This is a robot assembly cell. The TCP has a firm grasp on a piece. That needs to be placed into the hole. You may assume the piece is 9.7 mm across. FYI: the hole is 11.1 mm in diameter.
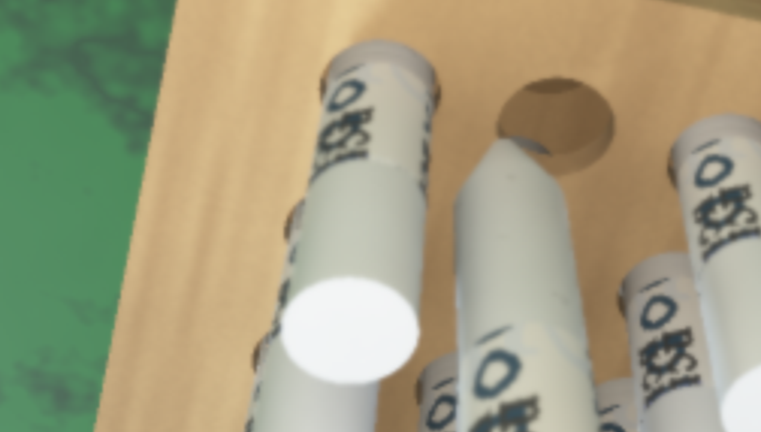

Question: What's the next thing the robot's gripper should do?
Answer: Swing the piece's back end 2.9° left, pivoting on its tip. Shift the piece 4.9 mm right. Then guide it straight in.
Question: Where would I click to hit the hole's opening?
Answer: x=556, y=127
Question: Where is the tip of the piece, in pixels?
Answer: x=503, y=149
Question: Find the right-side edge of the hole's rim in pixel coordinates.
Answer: x=615, y=124
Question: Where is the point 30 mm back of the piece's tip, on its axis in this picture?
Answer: x=527, y=396
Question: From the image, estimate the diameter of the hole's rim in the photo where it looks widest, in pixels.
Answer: 118 px
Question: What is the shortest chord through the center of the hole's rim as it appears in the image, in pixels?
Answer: 98 px
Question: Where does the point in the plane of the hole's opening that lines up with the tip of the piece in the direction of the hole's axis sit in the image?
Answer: x=503, y=130
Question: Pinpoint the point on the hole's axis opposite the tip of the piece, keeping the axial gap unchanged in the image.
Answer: x=557, y=146
